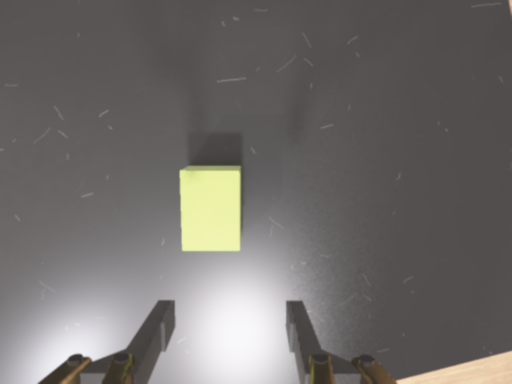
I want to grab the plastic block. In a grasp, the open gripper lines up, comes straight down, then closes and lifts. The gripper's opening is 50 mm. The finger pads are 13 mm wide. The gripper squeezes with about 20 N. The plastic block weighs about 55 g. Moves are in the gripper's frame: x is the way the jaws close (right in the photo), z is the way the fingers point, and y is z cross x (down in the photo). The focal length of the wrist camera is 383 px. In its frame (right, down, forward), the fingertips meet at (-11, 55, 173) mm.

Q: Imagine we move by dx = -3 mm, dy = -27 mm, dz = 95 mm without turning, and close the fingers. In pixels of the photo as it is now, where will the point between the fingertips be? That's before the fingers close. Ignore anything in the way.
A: (233, 210)

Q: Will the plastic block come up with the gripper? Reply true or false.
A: false

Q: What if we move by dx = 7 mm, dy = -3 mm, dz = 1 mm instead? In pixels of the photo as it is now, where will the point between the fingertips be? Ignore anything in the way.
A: (245, 306)

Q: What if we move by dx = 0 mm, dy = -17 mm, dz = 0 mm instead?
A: (230, 278)

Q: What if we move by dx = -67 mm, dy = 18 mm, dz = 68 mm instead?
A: (131, 288)

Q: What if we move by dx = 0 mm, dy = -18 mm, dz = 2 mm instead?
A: (230, 272)

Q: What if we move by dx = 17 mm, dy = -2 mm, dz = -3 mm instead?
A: (269, 312)

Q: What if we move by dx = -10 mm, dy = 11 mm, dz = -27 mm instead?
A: (200, 372)

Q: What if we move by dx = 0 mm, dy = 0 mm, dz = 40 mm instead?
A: (234, 279)
